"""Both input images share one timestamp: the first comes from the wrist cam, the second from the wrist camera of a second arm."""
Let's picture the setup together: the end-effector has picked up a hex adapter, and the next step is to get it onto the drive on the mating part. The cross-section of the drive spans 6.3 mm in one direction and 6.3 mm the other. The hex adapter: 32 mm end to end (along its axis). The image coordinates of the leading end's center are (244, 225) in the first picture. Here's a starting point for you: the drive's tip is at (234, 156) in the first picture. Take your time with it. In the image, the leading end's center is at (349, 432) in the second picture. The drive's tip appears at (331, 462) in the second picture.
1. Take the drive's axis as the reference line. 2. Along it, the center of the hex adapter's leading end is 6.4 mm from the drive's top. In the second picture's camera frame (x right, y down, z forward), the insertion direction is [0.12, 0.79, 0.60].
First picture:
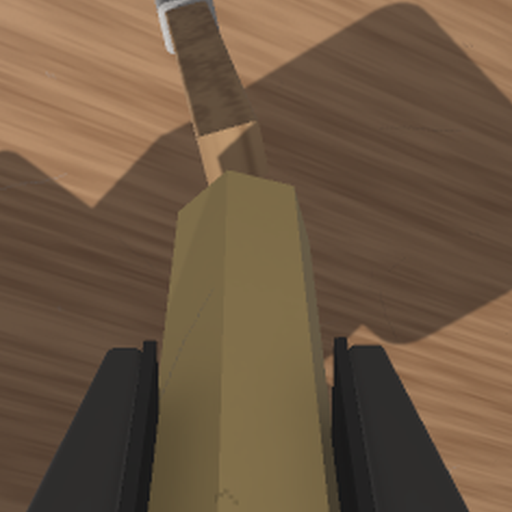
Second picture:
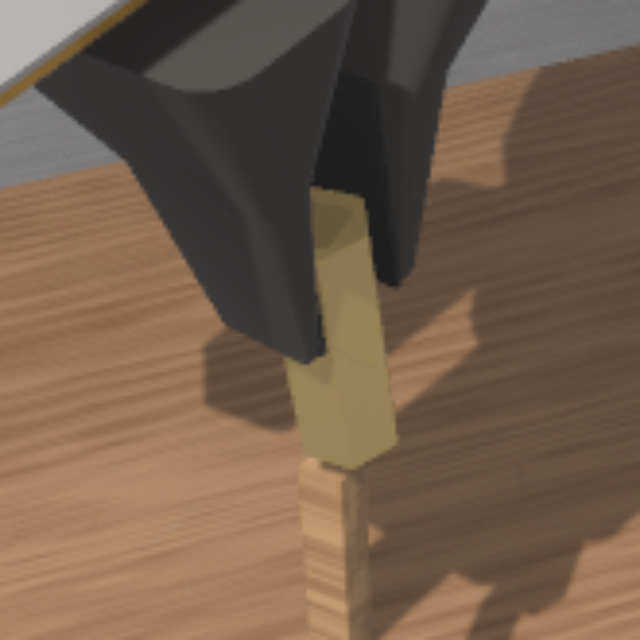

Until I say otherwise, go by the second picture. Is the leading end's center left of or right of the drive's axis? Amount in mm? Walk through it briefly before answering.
Leading end at (349, 432), drive at (331, 462)
Gap along the axis ≈ 6.4 mm
Pushed straight on, it lands at (351, 473)
Its miss has a component of 19.5 px right
Scale that way ≈ 8.15 px/mm
Offset = 19.5 / 8.15 = 2.4 mm
Answer: 2.4 mm right

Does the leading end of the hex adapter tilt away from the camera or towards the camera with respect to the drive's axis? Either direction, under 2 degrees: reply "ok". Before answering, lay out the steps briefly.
If it were straight, the hex adapter would be seen about 54° from end-on
It's seen about 44° from end-on
Its tail end leans 54 - 44 = 10° towards the camera, so its leading end points away from the camera
Answer: Away

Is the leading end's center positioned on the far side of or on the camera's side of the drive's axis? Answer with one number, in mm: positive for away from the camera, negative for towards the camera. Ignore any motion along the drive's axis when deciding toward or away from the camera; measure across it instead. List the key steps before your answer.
The second picture: leading end at (349, 432), drive at (331, 462)
The first picture: leading end at (244, 225), drive at (234, 156)
Let g be the gap along the axis, d the offset away from the second picture's camera, and s the offset to the right in the second picture
s ≈ 2.4 mm
In the second picture it looks 3.5 mm out along the axis: 0.8 g + 0.61 d = 3.5
In the first picture it looks -1.2 mm across the axis (right is positive): 0.89 d + 0.46 s = -1.2
Solving: g = 6.3 mm, d = -2.6 mm
Answer: -2.6

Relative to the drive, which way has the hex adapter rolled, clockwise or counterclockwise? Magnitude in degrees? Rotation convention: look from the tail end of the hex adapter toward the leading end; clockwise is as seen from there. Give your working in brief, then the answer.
Across its leading end, its midline runs from (305, 419) to (395, 444)
Matched to the drive, that would run from (306, 418) to (393, 446)
So it's rolled about 3° counterclockwise
Answer: 3 degrees counterclockwise

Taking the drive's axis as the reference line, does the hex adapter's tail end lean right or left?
Left

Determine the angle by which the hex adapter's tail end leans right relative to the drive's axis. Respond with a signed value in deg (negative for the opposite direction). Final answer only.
-5
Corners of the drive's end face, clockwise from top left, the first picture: (197, 137), (258, 120), (269, 174), (210, 192)
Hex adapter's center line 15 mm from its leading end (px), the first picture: (245, 359)
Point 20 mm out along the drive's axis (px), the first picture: (280, 293)
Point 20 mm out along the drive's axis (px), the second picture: (323, 326)
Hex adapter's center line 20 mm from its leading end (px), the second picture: (328, 309)
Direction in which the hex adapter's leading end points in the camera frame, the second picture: [0.22, 0.67, 0.71]
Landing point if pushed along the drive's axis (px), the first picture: (232, 187)

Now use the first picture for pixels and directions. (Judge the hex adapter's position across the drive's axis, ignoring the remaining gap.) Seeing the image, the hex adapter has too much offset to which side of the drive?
The left
